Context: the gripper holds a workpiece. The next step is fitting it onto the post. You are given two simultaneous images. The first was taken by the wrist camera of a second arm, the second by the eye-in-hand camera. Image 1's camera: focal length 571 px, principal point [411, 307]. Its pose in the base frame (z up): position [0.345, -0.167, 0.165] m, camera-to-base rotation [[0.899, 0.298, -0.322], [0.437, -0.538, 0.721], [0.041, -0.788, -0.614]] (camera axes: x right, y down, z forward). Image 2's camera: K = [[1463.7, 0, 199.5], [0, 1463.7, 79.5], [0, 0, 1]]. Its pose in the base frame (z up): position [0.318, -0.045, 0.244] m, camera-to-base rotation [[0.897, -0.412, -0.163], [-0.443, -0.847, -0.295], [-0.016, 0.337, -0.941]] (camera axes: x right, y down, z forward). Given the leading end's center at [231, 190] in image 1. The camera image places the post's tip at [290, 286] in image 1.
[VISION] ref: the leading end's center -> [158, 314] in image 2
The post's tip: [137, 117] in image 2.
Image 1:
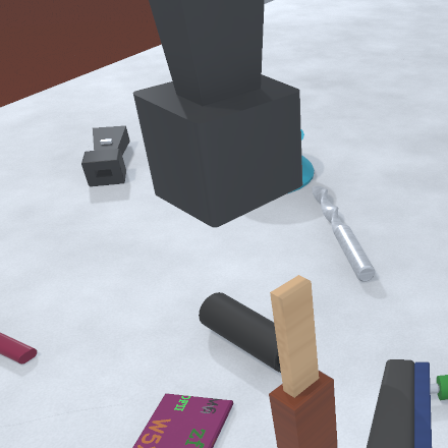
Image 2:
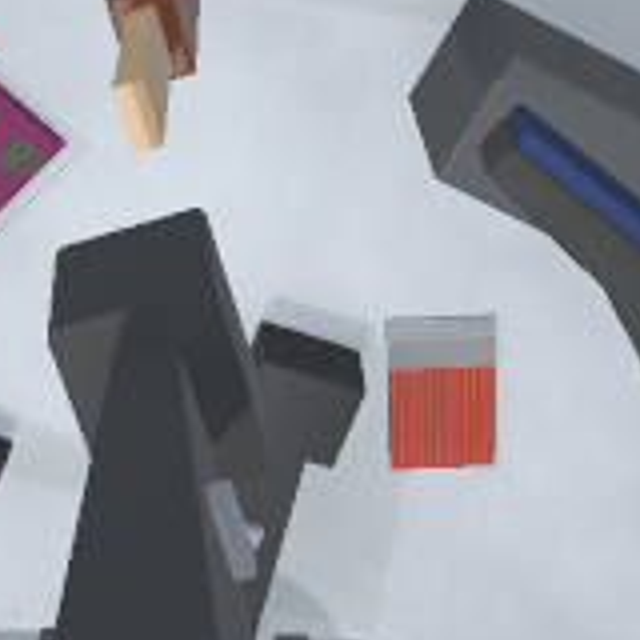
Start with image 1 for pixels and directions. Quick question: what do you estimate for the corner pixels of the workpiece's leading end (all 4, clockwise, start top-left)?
[152, 194], [245, 157], [305, 186], [214, 230]
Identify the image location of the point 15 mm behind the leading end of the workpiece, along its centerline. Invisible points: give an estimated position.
[220, 99]
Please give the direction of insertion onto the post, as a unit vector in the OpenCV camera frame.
[-0.04, 0.79, 0.61]
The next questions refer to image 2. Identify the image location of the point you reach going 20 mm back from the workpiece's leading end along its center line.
[163, 429]
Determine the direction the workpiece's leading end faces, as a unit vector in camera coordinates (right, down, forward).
[-0.05, -0.32, 0.95]
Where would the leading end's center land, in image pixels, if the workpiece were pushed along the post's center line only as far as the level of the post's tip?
[167, 202]
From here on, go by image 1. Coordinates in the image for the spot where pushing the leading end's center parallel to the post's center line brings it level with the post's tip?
[252, 312]
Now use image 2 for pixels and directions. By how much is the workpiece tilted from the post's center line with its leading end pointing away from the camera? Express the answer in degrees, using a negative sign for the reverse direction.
+1
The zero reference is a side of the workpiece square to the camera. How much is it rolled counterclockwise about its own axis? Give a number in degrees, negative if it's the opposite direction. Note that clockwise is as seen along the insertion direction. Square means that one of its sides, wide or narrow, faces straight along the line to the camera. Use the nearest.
+15
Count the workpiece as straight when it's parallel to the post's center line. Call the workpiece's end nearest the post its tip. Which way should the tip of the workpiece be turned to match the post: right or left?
Right
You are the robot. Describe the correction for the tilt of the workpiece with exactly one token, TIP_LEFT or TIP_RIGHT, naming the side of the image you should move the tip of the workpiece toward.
TIP_RIGHT
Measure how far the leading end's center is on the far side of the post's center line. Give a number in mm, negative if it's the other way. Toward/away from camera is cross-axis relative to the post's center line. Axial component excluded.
+9.5
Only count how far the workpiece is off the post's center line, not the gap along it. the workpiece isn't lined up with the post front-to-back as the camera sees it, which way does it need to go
forward, toward the camera
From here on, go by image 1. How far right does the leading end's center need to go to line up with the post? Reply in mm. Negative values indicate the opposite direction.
+8.0
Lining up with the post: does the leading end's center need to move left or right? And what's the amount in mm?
8.0 mm right
